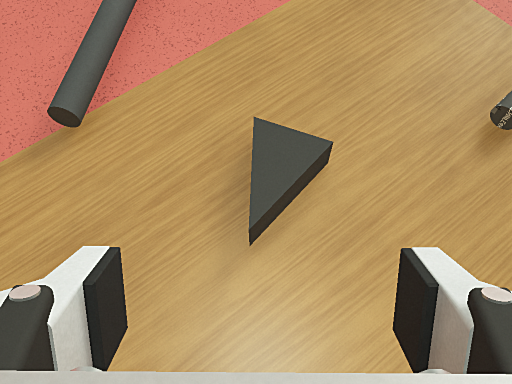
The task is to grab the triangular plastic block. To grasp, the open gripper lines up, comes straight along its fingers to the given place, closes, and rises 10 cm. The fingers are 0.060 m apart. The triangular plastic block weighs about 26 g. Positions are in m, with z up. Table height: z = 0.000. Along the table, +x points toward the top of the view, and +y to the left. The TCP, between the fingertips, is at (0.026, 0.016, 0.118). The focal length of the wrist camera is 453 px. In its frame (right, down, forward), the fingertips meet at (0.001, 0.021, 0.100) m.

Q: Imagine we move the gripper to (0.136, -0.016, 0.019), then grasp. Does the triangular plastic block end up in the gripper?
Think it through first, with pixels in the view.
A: Open fingertips: (262, 134) and (376, 135)
Their height above the table: 0.019 m
Way in: a finger hits the triangular plastic block at (251, 158).
Answer: No.

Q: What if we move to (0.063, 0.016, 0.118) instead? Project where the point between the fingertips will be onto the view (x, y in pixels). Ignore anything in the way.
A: (259, 148)

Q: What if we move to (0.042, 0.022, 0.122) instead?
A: (237, 216)

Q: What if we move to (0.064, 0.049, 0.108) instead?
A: (142, 162)

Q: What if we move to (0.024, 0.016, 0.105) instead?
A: (259, 310)

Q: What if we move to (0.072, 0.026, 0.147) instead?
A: (216, 38)

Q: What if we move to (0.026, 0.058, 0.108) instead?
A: (86, 300)
